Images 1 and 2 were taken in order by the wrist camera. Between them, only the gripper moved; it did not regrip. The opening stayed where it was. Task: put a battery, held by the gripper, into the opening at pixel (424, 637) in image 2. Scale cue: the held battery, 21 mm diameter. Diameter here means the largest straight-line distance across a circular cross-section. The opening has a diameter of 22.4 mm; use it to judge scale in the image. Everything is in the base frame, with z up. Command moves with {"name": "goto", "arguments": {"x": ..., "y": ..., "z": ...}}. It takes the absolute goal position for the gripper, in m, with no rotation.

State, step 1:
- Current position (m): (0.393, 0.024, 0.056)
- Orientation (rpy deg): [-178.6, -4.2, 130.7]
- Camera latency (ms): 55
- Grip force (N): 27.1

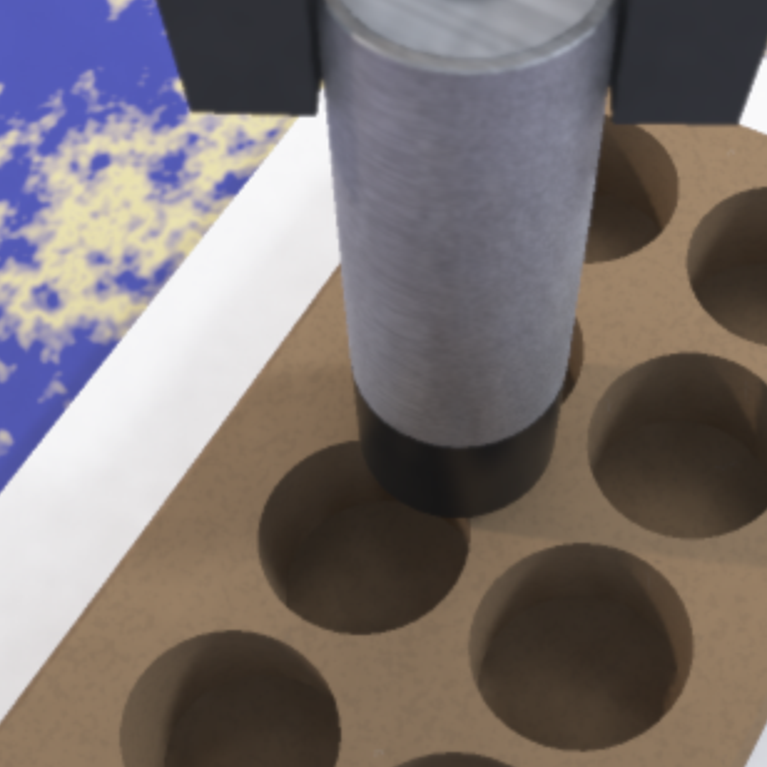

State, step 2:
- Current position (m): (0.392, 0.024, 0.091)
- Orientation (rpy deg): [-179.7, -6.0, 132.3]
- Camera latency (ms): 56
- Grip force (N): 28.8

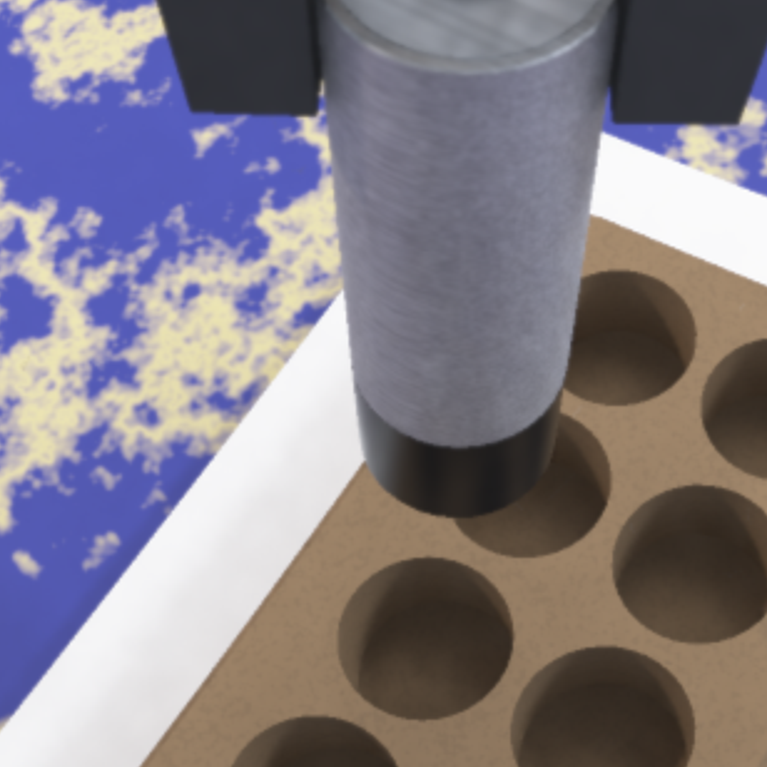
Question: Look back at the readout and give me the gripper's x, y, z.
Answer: (0.392, 0.024, 0.091)
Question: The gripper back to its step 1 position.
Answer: {"name": "goto", "arguments": {"x": 0.393, "y": 0.024, "z": 0.056}}
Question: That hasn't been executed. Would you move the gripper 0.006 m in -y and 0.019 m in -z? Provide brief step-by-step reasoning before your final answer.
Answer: Now at (0.392, 0.024, 0.091)
Move by (0.000, -0.006, -0.019)
x: 0.392 + 0.000 = 0.392
y: 0.024 - 0.006 = 0.018
z: 0.091 - 0.019 = 0.072
=> {"name": "goto", "arguments": {"x": 0.392, "y": 0.018, "z": 0.072}}
